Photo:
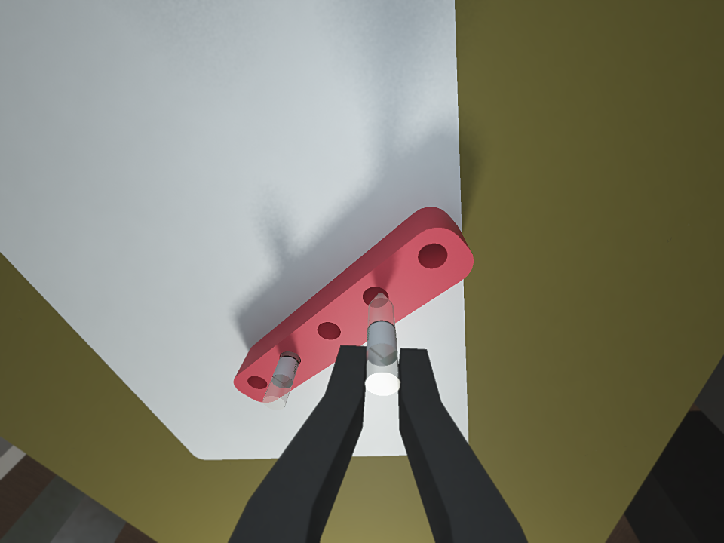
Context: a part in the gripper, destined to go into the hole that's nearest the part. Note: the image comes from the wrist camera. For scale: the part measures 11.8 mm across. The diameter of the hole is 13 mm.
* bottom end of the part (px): [380, 295]
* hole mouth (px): [375, 297]
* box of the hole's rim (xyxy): [362, 286, 388, 307]
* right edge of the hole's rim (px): [388, 298]
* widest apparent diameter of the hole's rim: 26 px
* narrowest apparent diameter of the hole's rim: 21 px
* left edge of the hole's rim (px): [362, 296]
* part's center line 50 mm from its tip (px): [382, 378]
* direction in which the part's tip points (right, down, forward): [0.04, -0.50, 0.86]
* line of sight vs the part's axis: 35°
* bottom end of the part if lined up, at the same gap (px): [375, 297]
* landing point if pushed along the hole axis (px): [380, 294]
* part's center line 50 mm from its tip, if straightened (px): [377, 380]
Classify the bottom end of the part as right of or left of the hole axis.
right
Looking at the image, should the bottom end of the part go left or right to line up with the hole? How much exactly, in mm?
left, 2.4 mm
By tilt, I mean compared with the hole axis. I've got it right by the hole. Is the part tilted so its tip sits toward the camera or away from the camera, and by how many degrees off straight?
Tip away from the camera, 2°
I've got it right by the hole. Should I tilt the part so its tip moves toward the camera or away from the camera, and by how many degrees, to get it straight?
Tip toward the camera, 2°
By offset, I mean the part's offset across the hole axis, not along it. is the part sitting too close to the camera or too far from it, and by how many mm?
too close to the camera, 1.8 mm
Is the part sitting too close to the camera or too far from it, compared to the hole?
Too close
